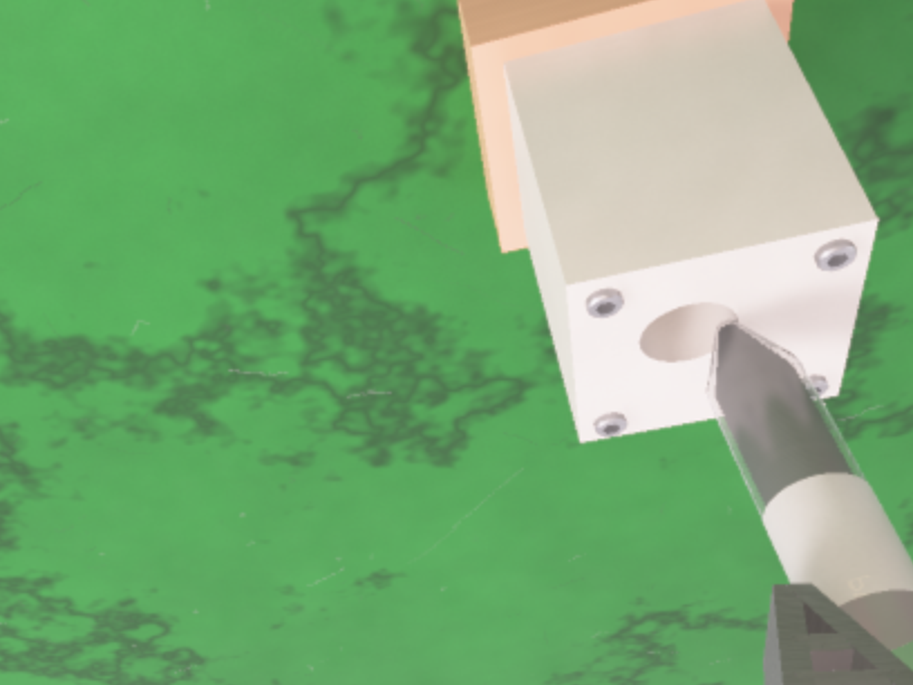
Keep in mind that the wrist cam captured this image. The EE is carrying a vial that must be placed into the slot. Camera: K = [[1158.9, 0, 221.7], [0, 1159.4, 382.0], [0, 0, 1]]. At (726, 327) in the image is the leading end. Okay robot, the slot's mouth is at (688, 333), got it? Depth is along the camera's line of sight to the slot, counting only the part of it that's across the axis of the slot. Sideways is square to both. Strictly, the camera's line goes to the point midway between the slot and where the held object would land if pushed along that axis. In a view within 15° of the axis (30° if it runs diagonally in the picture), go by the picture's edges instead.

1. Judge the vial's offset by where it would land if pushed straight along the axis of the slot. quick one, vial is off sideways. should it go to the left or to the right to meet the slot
to the left
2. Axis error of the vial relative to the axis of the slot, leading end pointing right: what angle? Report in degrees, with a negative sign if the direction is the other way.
-4
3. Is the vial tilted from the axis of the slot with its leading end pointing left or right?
left
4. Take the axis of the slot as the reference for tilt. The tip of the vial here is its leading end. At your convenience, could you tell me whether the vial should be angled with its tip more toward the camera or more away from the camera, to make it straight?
Toward
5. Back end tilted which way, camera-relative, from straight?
Toward the camera.
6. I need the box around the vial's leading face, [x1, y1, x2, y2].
[715, 319, 738, 336]
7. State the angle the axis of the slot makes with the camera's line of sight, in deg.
55°
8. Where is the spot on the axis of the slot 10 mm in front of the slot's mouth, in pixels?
(705, 381)
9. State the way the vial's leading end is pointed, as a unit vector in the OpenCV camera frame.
[-0.01, -0.68, 0.73]
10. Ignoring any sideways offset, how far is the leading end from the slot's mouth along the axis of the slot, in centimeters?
0.05 cm
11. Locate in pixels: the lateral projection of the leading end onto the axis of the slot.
(689, 335)
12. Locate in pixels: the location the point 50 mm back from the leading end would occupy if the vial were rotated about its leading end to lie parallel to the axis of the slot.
(833, 607)
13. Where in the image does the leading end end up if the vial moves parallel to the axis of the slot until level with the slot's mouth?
(726, 325)
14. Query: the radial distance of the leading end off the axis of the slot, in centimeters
0.60 cm
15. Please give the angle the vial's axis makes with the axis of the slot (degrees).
11°
